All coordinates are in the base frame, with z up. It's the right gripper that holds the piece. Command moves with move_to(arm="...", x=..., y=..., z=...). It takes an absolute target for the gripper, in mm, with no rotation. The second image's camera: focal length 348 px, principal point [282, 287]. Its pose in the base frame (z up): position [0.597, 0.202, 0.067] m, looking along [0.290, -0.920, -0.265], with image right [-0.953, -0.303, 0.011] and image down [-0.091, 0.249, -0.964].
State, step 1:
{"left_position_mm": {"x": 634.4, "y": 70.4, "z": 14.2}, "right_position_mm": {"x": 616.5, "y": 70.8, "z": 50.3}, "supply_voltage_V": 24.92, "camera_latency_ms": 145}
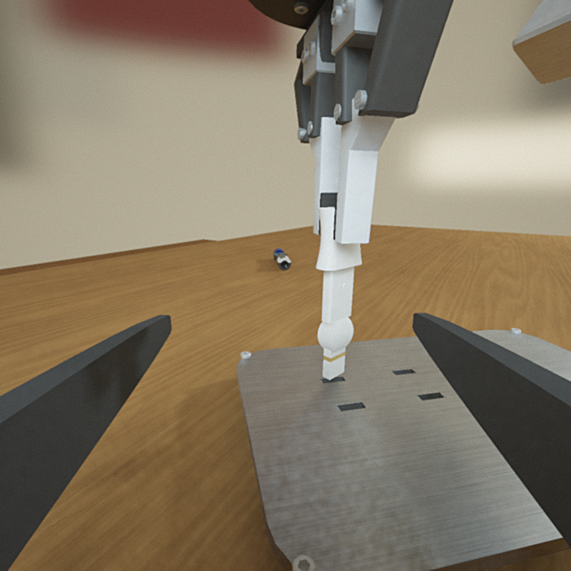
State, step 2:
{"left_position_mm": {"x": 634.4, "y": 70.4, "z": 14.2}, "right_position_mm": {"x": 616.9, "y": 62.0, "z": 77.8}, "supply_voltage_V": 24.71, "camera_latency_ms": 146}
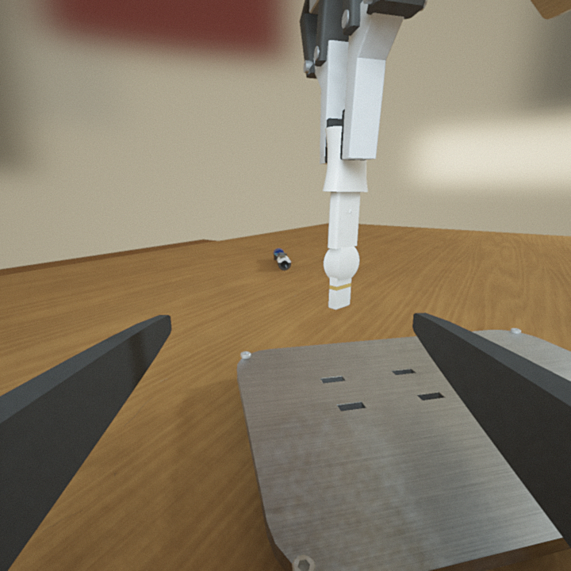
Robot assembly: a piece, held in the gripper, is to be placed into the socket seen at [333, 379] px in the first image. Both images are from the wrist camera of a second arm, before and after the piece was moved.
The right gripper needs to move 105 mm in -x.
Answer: move_to(arm="right", x=511.9, y=62.0, z=77.8)
